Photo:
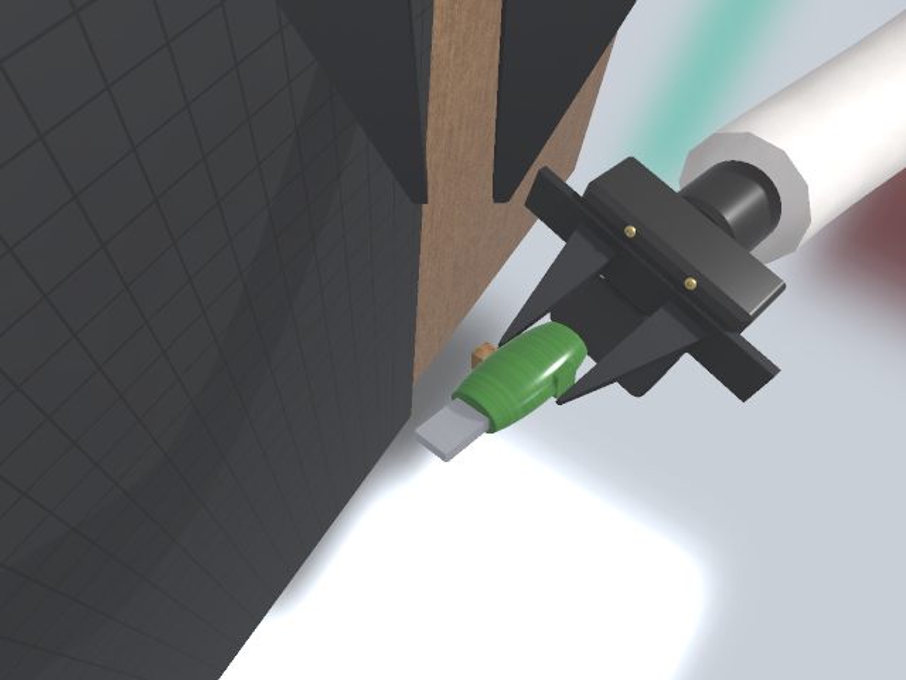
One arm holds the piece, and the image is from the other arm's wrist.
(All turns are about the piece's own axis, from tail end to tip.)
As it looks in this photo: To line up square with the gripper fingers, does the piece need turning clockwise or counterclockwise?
clockwise
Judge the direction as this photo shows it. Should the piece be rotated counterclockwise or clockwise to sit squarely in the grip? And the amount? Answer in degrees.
21 deg clockwise
